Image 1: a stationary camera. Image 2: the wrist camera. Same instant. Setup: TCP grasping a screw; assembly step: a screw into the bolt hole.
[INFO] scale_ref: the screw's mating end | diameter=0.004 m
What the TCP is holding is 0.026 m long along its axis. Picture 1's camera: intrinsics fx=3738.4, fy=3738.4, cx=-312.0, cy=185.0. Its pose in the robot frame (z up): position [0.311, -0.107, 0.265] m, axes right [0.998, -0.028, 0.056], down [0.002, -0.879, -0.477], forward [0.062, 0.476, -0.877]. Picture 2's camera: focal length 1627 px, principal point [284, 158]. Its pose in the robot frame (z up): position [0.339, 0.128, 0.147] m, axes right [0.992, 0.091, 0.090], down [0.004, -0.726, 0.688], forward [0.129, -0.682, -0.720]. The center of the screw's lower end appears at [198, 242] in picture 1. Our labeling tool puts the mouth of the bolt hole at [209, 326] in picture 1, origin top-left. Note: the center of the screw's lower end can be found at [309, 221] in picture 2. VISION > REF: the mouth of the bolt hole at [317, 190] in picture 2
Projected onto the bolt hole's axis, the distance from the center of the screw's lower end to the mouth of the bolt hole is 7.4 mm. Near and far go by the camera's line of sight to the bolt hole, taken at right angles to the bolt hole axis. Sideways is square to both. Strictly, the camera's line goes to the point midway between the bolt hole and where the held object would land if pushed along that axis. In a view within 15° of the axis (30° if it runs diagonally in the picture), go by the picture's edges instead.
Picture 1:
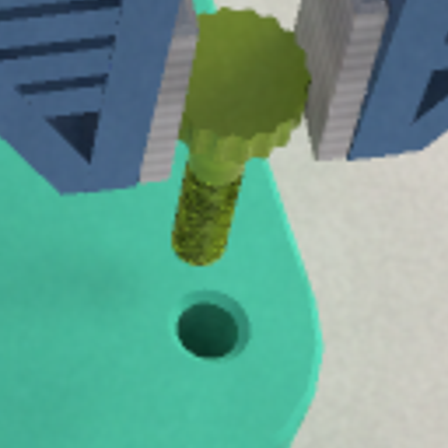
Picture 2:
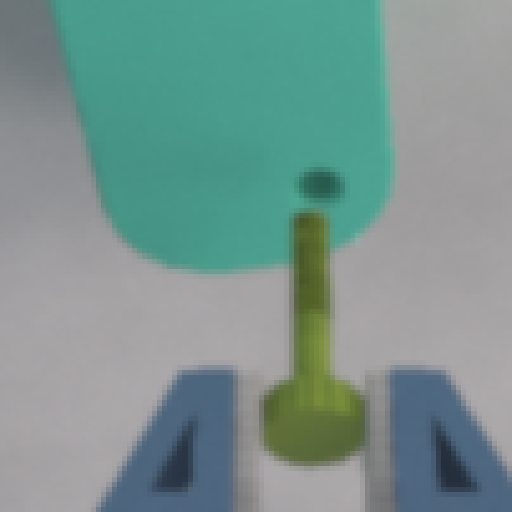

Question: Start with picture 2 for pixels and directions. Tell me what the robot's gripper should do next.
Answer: Tilt the screw's rear end 5° right, pivoting on its tip. Shift the screw 1.2 mm right and 3.2 mm away from the camera. Then push it straight in.
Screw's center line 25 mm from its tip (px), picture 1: [234, 79]
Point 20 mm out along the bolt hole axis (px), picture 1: [262, 193]
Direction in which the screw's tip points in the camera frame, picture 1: [0.03, 0.43, 0.90]
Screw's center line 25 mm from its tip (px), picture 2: [312, 430]
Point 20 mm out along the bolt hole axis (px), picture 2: [339, 336]
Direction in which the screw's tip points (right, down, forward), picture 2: [0.00, -0.72, 0.70]
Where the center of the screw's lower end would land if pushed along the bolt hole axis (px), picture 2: [302, 169]
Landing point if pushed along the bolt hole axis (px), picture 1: [180, 289]
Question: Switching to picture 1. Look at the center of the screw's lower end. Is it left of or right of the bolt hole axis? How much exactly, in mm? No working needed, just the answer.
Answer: Left, 2.9 mm
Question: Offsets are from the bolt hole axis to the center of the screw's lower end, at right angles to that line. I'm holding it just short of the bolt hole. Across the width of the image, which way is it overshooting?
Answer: To the left.
